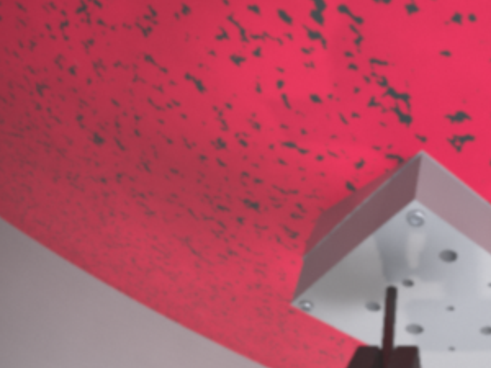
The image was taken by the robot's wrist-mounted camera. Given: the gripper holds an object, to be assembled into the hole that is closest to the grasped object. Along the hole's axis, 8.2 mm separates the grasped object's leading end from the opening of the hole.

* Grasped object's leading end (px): [391, 288]
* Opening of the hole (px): [407, 283]
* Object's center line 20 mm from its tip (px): [388, 332]
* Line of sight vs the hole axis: 52°
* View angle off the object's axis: 53°
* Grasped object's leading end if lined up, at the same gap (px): [405, 299]
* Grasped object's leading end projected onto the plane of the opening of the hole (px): [394, 272]
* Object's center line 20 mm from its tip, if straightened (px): [385, 332]

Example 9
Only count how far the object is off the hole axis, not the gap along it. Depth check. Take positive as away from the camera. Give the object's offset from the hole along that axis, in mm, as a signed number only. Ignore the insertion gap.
-6

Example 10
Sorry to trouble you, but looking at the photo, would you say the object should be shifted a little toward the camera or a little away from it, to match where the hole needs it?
away

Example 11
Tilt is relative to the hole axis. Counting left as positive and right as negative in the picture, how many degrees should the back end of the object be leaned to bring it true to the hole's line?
3°

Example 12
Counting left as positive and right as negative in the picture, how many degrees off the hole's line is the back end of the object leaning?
-3°

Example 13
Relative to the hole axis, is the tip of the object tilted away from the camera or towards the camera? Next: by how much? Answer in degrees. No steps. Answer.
0°

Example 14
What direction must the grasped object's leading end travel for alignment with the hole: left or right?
Right

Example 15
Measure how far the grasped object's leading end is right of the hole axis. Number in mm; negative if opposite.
-6
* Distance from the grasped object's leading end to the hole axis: 8 mm
